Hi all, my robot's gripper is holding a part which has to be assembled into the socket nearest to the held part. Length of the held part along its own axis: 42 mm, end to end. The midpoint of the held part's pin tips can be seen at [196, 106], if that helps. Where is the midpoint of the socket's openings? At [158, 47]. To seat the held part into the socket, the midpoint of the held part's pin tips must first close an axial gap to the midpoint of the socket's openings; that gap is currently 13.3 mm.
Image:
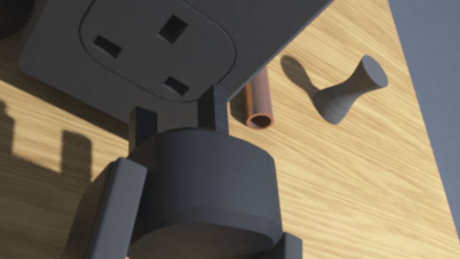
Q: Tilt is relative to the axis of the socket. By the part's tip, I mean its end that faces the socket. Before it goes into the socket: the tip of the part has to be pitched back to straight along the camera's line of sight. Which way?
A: Away from the lens
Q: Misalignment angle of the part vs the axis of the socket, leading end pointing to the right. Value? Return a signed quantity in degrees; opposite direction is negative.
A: -10
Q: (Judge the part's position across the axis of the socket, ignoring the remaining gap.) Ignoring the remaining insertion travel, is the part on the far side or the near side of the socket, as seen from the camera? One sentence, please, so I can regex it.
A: It is on the far side.
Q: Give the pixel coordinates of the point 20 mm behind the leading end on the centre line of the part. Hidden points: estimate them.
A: [198, 170]
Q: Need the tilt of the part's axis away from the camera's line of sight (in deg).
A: 54 degrees
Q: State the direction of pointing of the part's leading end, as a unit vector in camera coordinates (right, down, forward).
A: [-0.11, -0.89, 0.45]
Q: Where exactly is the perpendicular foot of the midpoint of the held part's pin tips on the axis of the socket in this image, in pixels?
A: [149, 79]
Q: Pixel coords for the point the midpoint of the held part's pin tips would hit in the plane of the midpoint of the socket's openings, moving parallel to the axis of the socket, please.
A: [202, 74]
